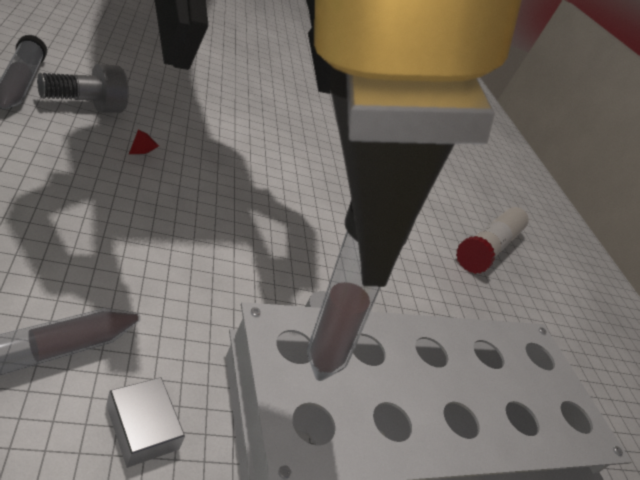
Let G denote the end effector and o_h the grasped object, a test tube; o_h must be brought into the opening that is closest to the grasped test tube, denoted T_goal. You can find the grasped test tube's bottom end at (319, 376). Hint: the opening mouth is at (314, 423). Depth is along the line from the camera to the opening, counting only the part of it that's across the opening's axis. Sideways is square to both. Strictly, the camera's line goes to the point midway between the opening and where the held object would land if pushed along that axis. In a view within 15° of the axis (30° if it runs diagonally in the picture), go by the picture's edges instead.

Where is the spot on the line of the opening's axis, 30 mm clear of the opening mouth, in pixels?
(345, 379)
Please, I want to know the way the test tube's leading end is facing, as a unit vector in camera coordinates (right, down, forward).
[-0.22, 0.74, 0.64]
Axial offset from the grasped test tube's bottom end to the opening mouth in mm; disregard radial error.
20 mm
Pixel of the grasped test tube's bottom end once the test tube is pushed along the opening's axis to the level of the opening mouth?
(301, 405)
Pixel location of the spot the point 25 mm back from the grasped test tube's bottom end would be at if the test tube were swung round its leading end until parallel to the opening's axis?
(346, 335)
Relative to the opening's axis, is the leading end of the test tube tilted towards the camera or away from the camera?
away
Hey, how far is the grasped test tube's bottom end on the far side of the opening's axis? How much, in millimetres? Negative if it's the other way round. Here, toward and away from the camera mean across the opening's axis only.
3
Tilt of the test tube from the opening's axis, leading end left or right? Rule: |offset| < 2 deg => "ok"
right
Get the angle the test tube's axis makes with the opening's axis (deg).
9
